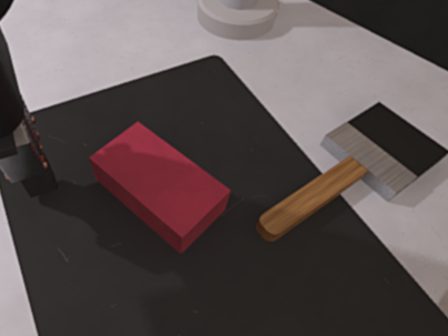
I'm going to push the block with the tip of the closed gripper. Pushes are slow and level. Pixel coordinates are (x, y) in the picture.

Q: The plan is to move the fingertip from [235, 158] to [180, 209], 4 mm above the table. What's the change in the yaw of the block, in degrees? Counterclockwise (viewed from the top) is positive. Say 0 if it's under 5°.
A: -35
